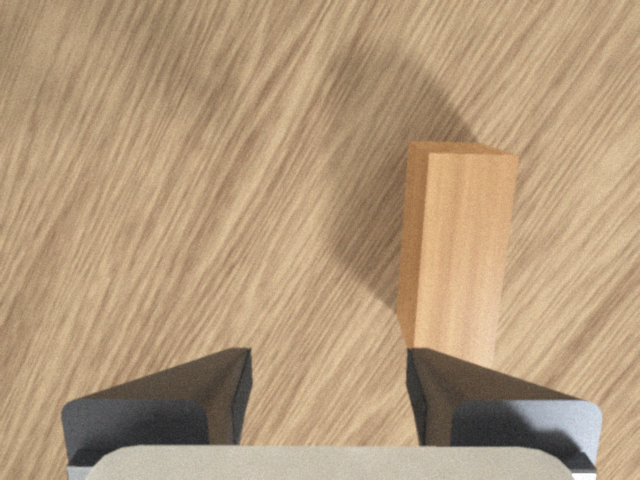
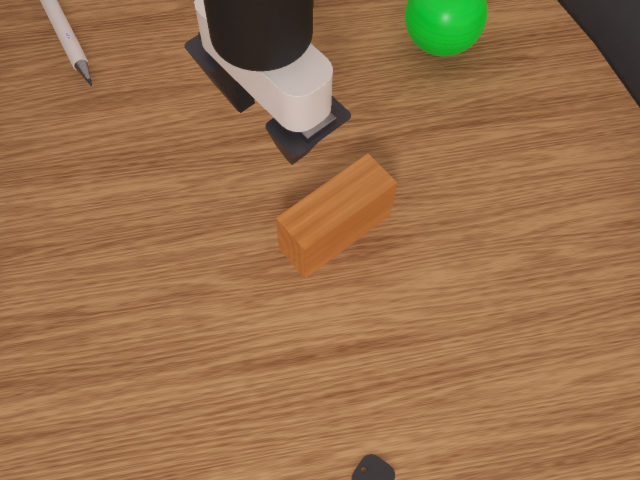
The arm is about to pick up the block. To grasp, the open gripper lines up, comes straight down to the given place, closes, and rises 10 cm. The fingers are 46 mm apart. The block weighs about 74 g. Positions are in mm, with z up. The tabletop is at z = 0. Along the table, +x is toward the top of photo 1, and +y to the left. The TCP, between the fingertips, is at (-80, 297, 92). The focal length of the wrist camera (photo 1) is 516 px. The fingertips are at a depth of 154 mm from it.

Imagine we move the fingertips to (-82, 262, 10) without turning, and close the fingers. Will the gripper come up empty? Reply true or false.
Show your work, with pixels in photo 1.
Open fingertips: (355, 279) and (457, 279)
Their height above the table: 10 mm
Way in: a finger hits the block at (481, 327).
Answer: true

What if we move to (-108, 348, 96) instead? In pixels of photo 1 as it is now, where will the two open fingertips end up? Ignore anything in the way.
(86, 455) and (236, 455)

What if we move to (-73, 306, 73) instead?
(233, 319) and (372, 319)
